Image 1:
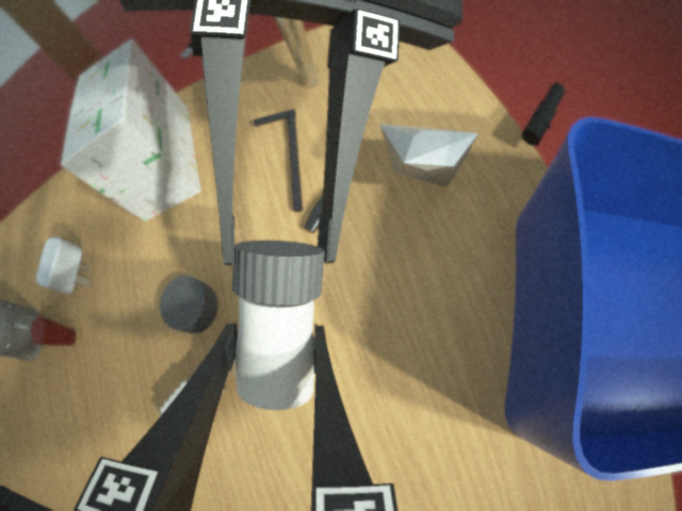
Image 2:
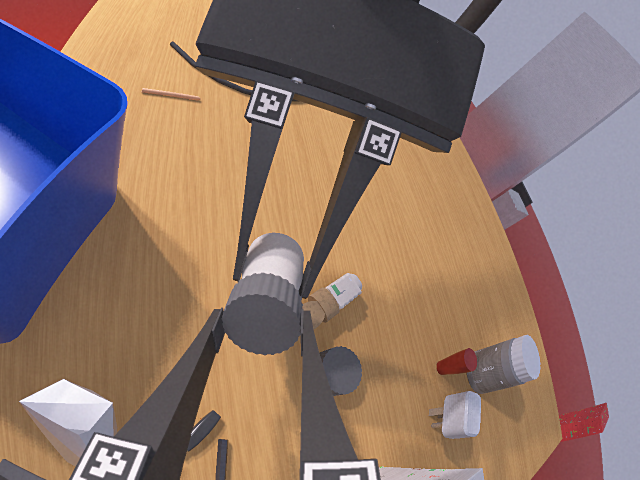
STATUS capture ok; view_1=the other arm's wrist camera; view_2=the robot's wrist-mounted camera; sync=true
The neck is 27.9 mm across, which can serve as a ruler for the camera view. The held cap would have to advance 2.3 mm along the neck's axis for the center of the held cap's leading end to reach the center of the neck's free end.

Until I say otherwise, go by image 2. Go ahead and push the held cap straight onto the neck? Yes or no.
Yes. It's lined up and straight, so guide it straight on.
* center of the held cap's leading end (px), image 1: [276, 290]
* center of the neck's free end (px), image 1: [276, 296]
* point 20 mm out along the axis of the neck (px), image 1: [278, 242]
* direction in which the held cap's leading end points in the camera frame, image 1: [-0.08, 0.98, 0.19]
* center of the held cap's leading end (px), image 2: [266, 304]
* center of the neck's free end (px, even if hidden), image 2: [266, 301]
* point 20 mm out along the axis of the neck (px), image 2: [260, 330]
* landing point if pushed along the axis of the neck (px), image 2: [266, 300]
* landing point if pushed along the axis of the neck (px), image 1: [276, 296]
